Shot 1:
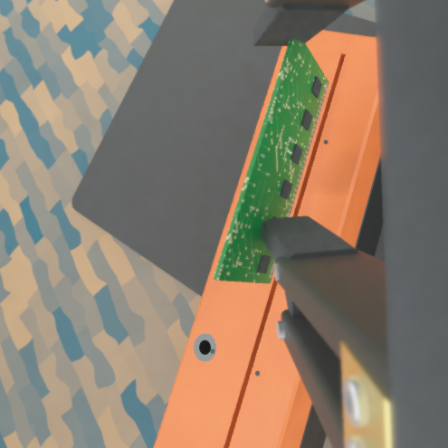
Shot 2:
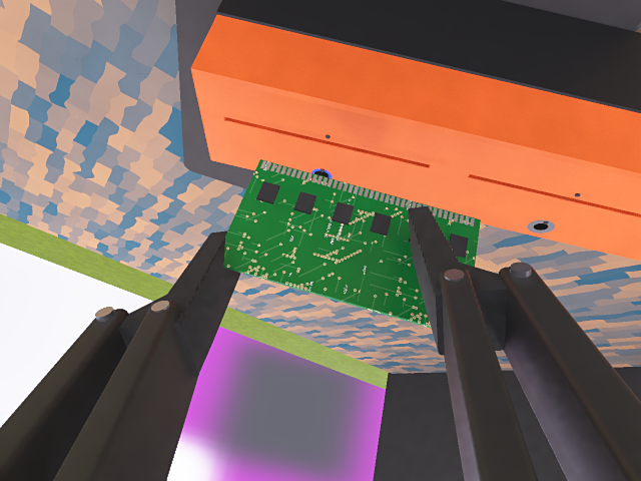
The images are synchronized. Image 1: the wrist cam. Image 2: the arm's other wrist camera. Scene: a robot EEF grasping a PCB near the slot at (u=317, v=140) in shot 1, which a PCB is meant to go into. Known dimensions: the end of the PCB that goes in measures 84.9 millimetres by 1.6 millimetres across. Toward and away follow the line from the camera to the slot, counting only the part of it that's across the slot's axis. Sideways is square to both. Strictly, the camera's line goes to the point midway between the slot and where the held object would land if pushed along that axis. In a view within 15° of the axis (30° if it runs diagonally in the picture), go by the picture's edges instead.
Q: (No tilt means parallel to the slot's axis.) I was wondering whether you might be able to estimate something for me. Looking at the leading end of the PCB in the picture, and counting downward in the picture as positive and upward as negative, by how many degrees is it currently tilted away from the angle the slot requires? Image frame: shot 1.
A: +4°
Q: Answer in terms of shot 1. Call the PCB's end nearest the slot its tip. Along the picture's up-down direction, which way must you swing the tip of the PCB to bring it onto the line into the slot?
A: Upward
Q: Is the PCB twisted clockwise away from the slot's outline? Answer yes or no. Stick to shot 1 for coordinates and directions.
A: No
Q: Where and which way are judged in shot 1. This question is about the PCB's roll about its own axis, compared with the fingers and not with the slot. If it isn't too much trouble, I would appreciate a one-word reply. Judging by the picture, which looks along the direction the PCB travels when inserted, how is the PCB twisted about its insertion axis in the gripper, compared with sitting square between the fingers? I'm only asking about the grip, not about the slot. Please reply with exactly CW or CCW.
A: CW
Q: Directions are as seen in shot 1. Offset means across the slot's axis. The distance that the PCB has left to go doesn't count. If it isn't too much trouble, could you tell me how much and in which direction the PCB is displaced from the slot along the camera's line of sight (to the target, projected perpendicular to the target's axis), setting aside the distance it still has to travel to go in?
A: 10 mm toward the camera
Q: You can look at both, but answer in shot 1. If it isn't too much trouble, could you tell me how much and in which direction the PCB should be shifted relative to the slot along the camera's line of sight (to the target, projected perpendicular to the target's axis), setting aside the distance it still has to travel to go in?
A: 10 mm away from the camera
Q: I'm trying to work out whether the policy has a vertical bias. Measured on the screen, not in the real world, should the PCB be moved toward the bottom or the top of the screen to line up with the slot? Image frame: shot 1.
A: Top
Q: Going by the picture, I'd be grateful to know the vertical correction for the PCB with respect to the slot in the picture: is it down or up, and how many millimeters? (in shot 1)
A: Up, 18 mm
